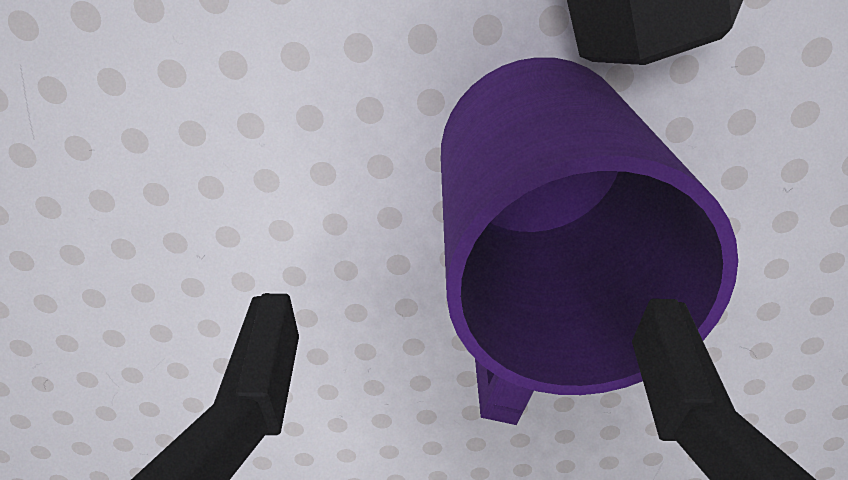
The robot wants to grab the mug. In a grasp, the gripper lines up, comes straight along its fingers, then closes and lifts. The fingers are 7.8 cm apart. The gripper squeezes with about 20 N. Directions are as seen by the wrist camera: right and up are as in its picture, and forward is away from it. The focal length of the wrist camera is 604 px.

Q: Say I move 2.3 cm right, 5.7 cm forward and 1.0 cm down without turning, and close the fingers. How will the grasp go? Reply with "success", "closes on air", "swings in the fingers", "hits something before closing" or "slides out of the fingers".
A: success

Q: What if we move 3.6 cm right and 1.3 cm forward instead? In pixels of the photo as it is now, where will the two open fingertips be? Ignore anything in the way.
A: (451, 308) and (765, 313)

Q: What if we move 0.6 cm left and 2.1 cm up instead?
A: (270, 224) and (613, 228)

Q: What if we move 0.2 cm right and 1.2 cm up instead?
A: (302, 262) and (646, 266)

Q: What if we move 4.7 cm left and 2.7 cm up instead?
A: (85, 195) and (430, 200)

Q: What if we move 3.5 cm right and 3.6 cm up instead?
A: (447, 155) and (792, 160)

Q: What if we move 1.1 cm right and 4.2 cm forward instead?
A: (361, 297) and (625, 301)

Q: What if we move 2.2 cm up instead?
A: (295, 219) and (639, 224)
